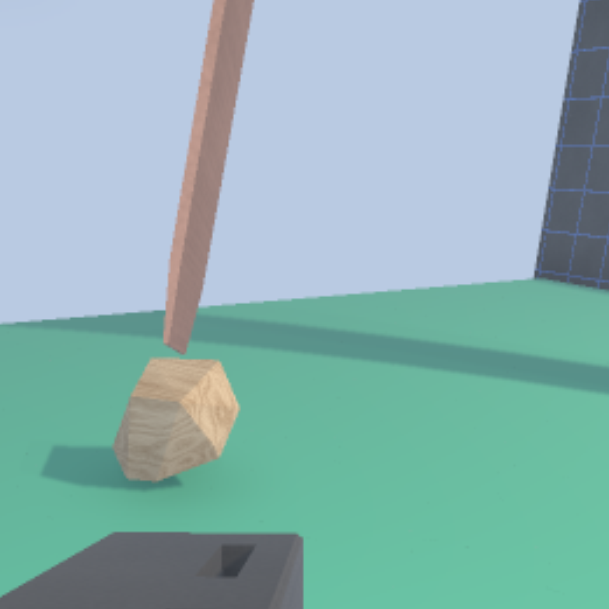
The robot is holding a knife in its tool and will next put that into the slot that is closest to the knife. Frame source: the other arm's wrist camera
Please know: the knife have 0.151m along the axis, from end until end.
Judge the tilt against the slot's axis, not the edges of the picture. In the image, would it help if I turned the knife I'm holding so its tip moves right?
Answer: Yes

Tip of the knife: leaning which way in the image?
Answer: Left

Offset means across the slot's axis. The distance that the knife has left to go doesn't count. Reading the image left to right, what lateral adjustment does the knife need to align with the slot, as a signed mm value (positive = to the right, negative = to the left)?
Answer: +5.4 mm
